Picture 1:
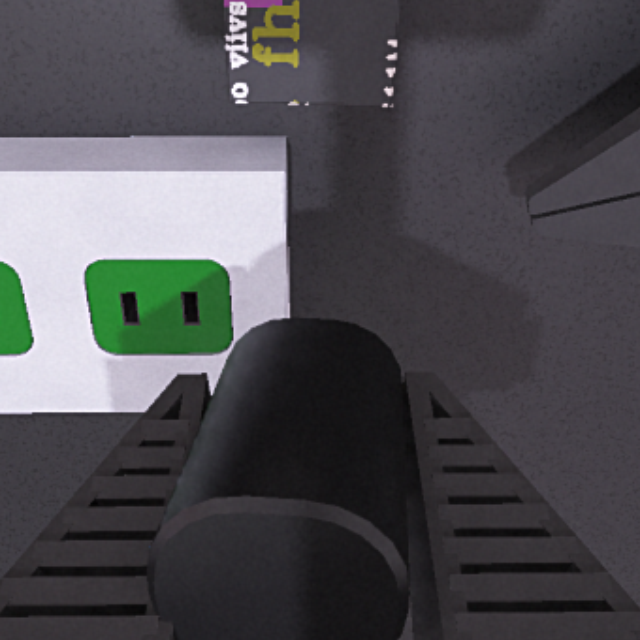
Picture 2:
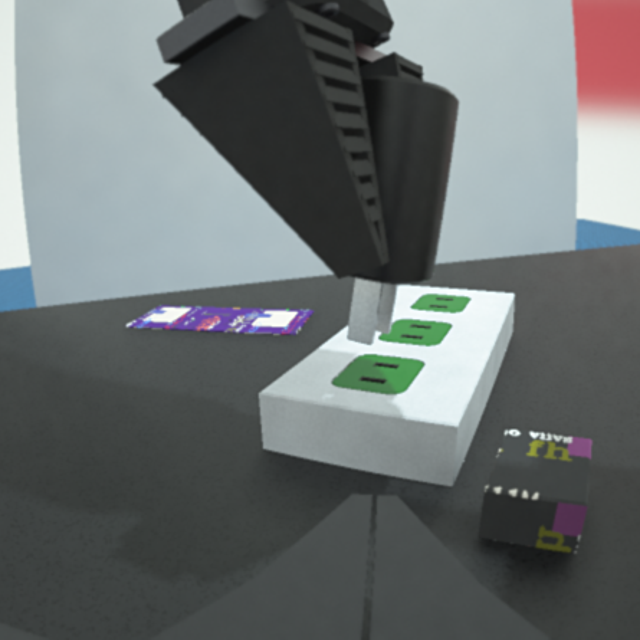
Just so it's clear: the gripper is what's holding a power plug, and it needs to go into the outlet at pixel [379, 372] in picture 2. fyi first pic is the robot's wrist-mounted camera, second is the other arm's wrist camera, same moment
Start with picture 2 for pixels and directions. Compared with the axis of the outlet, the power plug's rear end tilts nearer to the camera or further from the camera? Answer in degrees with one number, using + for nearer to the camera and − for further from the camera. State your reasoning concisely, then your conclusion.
If it were straight, the power plug would be seen about 71° from end-on
It's seen about 74° from end-on
Its rear end leans 74 - 71 = 3° further from the camera, so its leading end points nearer to the camera
=> -3

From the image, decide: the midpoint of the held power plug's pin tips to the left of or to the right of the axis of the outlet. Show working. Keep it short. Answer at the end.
Leading end at (368, 336), outlet at (379, 372)
Gap along the axis ≈ 23.8 mm
Pushed straight in, it lands at (369, 423)
Its miss has a component of 10.3 px to the left
Scale that way ≈ 3.49 px/mm
Offset = 10.3 / 3.49 = 3.0 mm
=> left

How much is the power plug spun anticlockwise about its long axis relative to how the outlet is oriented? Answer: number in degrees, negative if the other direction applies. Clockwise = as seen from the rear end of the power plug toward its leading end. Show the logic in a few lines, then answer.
Across its leading end, its midline runs from (357, 333) to (381, 339)
Matched to the outlet, that would run from (357, 333) to (381, 339)
So it's rolled about 0°
=> 0

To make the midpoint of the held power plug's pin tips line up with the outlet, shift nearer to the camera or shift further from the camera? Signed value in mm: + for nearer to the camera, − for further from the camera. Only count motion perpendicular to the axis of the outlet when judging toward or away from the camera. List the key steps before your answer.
Picture 2: leading end at (368, 336), outlet at (379, 372)
Picture 1: leading end at (321, 339), outlet at (160, 309)
Let g be the gap along the axis, d the offset away from picture 2's camera, and s the offset to the right in picture 2
s ≈ -2.9 mm
In picture 2 it looks 8.7 mm out along the axis: 0.92 g + 0.39 d = 8.7
In picture 1 it looks 28.4 mm across the axis (right is positive): -0.78 d - 0.63 s = 28.4
Solving: g = 23.9 mm, d = -34.1 mm
=> -34.1

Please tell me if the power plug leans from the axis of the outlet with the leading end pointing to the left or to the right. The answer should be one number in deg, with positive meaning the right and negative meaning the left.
-9

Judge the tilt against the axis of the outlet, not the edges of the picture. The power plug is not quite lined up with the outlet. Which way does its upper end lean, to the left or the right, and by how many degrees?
To the right, 9°

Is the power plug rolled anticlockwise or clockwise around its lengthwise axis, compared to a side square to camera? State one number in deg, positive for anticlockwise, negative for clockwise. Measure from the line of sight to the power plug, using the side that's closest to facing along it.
-17
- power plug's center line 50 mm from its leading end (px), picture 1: (286, 534)
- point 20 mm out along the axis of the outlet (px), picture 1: (142, 367)
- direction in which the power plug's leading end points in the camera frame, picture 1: [0.09, -0.37, 0.92]
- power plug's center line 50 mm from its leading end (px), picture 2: (400, 129)
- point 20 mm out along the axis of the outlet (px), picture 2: (379, 311)
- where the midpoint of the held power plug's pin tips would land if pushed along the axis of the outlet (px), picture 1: (319, 271)
